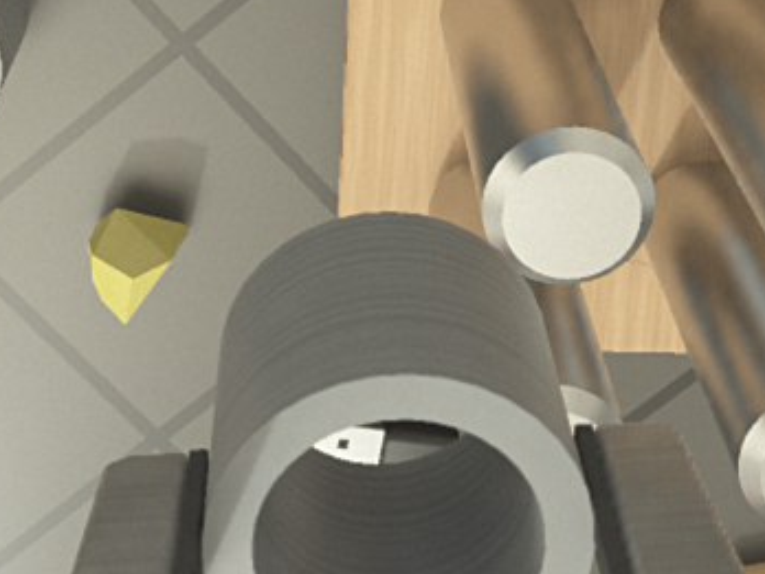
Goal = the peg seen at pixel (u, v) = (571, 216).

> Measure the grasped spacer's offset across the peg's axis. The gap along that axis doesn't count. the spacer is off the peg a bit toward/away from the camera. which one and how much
toward, 11 mm
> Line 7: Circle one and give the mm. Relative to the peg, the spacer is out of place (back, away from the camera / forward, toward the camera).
Forward, toward the camera, 11 mm
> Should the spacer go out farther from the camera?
Yes
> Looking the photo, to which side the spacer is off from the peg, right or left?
Left
